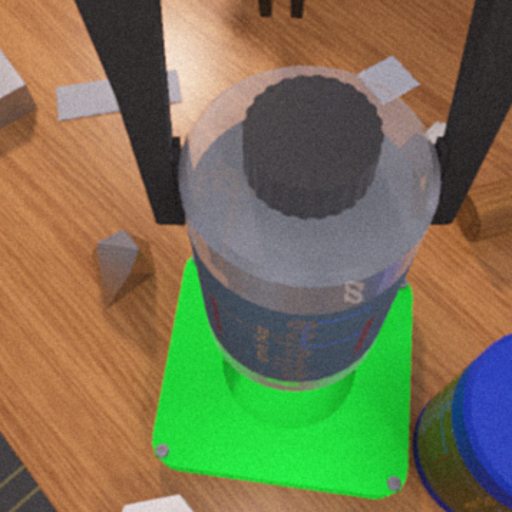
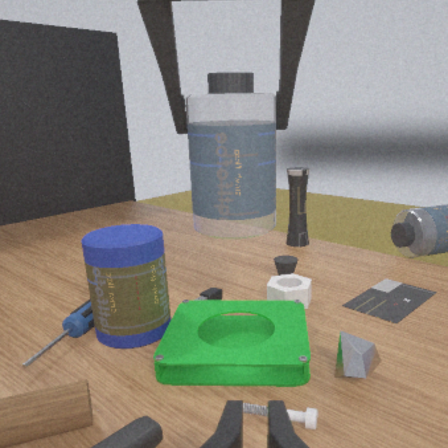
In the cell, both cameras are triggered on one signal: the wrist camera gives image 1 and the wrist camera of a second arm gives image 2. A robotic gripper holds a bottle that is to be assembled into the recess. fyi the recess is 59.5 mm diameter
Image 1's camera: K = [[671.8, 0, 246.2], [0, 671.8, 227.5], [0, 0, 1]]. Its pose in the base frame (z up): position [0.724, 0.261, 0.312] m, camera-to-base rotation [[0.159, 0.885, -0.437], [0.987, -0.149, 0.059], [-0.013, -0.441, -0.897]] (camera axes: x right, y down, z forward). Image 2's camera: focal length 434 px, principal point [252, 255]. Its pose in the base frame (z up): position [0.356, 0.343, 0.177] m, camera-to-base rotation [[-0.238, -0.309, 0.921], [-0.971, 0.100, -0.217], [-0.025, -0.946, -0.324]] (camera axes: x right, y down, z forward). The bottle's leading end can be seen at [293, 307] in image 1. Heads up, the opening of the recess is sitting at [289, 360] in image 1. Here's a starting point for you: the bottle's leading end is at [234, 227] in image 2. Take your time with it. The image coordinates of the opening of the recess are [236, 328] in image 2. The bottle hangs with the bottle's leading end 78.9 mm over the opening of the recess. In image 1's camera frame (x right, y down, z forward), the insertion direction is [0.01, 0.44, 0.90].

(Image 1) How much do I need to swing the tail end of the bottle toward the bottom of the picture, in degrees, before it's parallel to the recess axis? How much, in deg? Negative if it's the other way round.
1
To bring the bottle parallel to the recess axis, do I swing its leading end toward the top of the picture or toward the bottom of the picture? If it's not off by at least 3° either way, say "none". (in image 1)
none
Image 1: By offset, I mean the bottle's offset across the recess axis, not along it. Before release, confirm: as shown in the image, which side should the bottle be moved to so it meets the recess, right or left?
Right
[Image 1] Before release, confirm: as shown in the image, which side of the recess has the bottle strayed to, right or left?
Left
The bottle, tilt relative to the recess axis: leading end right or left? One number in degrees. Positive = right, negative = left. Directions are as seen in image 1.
1
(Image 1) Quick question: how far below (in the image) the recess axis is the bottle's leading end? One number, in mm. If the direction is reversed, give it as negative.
3
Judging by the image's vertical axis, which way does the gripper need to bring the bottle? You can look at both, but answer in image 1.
Up
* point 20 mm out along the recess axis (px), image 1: [291, 347]
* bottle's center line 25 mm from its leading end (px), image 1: [296, 277]
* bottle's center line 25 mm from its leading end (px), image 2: [233, 192]
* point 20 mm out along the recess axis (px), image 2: [235, 304]
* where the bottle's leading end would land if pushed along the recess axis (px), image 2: [238, 326]
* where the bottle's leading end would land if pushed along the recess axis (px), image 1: [284, 366]
